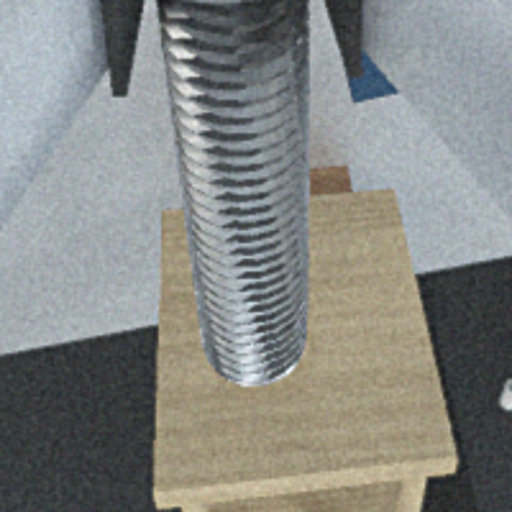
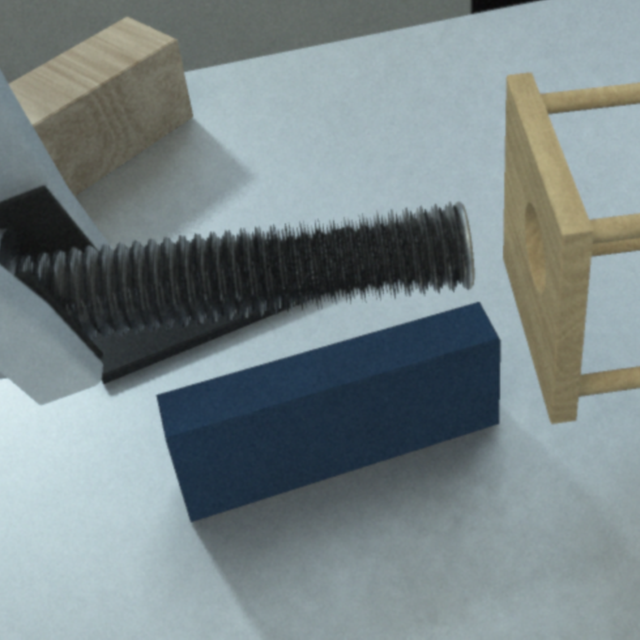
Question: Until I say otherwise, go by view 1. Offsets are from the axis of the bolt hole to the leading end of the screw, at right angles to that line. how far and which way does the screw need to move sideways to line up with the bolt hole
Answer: 1.4 mm right
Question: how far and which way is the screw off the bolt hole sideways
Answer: 1.4 mm left
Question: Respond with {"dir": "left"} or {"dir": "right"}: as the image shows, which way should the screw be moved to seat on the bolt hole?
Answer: {"dir": "right"}
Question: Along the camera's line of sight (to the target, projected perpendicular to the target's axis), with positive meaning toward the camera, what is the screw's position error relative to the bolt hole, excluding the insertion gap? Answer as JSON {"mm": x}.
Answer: {"mm": 5.1}
